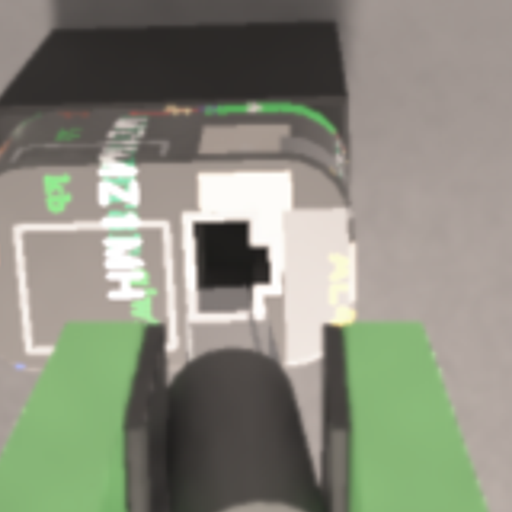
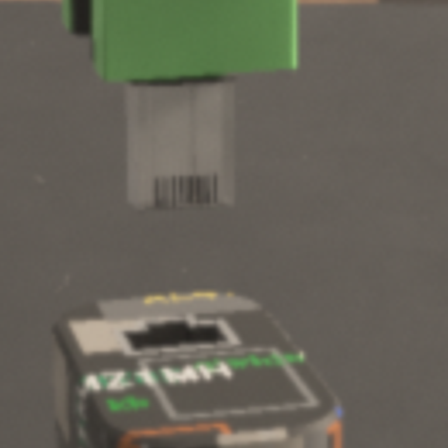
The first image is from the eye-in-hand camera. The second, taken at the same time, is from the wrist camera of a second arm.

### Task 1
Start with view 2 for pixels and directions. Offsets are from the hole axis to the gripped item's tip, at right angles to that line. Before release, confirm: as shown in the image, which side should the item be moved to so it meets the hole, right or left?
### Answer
Left

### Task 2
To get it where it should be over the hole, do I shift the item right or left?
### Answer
left
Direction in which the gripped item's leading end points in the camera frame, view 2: [0.03, 0.99, 0.15]
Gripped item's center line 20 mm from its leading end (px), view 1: (233, 437)
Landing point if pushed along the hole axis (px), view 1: (224, 274)
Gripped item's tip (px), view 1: (216, 336)
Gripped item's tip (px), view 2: (181, 204)

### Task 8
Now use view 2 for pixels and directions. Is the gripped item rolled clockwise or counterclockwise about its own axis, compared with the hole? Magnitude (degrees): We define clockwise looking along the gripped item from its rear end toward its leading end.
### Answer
2° clockwise
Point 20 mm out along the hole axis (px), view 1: (214, 341)
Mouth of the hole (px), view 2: (175, 337)
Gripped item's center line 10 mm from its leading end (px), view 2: (179, 121)
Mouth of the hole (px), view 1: (223, 266)

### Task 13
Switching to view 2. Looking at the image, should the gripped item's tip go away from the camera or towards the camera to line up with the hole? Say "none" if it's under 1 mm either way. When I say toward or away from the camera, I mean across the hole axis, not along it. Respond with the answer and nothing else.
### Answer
none

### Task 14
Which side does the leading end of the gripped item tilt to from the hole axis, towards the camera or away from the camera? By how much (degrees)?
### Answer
8° towards

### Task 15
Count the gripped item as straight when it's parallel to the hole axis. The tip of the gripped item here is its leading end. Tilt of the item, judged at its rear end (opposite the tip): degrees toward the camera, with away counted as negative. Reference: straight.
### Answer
-8°
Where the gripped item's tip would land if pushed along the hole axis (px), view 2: (183, 336)
